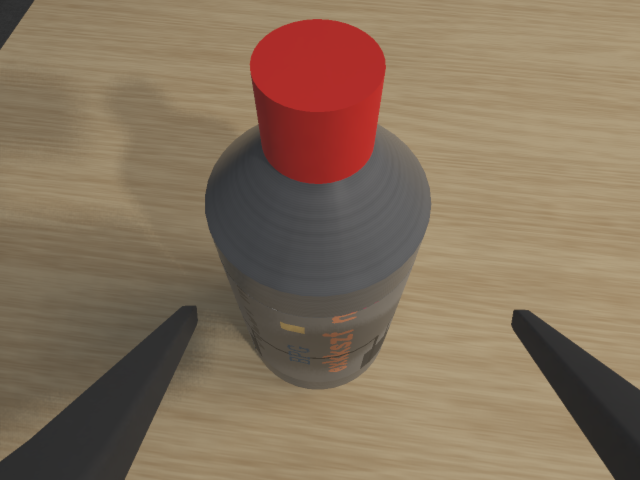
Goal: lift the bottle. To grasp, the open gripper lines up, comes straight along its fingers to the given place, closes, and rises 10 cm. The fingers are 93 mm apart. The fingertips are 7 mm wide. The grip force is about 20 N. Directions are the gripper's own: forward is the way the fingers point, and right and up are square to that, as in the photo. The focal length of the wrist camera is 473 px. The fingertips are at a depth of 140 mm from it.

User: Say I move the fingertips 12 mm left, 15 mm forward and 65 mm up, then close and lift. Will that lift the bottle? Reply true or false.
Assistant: true
